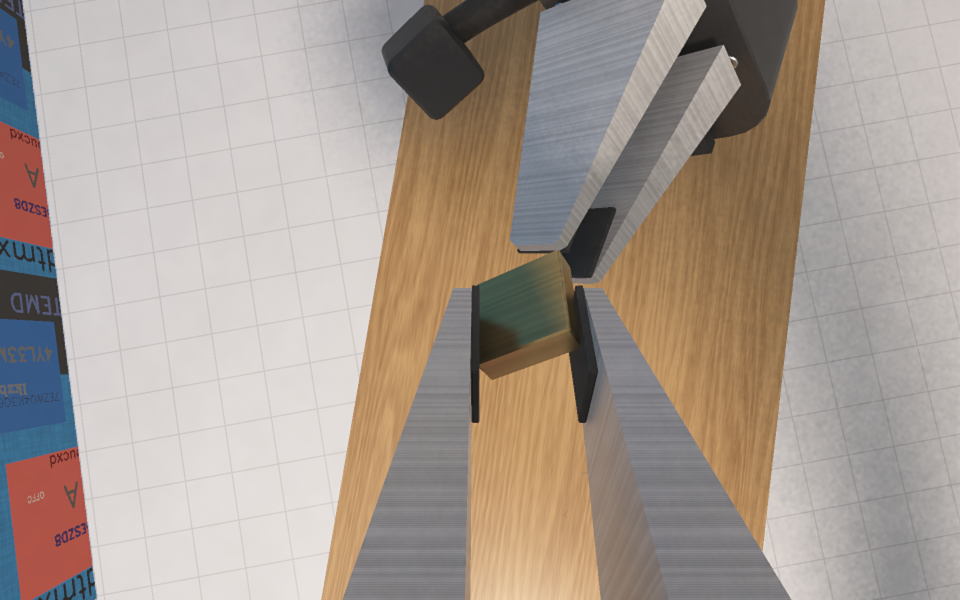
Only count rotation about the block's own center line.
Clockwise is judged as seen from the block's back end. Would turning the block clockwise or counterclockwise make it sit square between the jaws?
Clockwise
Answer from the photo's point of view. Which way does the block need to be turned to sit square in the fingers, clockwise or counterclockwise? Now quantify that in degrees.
Clockwise, 31 degrees
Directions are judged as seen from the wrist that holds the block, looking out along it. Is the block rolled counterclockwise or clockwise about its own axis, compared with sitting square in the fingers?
Counterclockwise
